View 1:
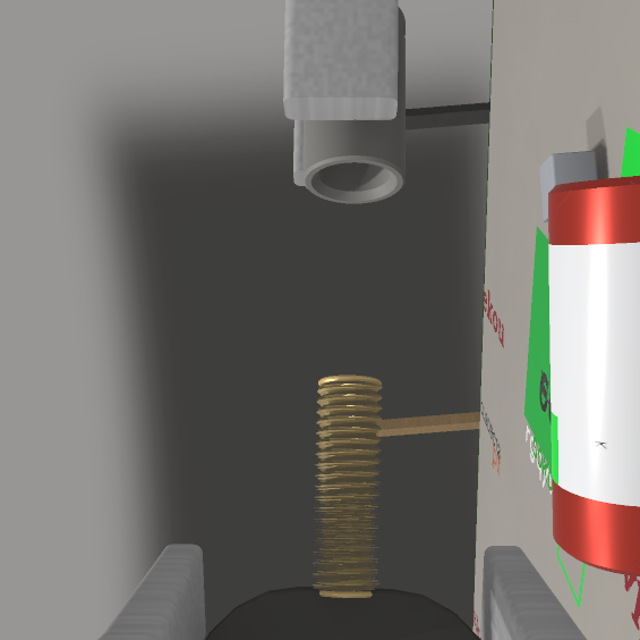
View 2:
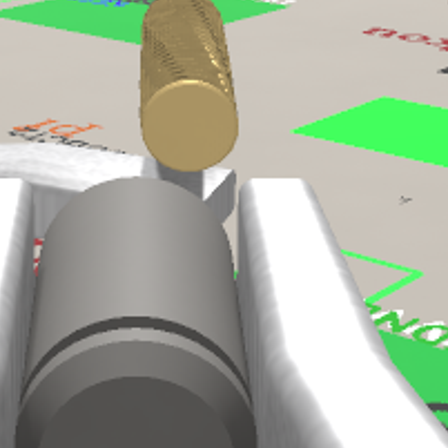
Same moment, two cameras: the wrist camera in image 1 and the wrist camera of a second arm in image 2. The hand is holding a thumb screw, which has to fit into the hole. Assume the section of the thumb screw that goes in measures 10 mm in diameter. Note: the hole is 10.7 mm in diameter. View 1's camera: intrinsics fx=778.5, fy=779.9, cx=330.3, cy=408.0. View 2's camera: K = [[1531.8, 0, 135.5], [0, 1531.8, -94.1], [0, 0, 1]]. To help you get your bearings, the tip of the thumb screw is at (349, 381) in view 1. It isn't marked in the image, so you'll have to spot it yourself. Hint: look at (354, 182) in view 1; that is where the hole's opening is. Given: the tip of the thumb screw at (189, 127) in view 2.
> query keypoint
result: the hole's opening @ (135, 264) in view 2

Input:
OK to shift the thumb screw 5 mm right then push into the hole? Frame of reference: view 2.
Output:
Not yet. That move goes the wrong way. Shift the thumb screw 5 mm left. Then guide it straight in.
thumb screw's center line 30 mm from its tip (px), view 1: (345, 584)
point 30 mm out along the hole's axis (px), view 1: (352, 378)
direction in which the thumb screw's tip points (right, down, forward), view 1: [0.02, -0.99, 0.16]
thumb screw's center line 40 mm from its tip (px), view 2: (180, 6)
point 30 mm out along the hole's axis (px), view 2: (135, 128)
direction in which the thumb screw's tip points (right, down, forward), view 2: [-0.01, 0.24, -0.97]
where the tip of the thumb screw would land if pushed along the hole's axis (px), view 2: (202, 261)
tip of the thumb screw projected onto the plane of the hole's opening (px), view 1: (351, 198)
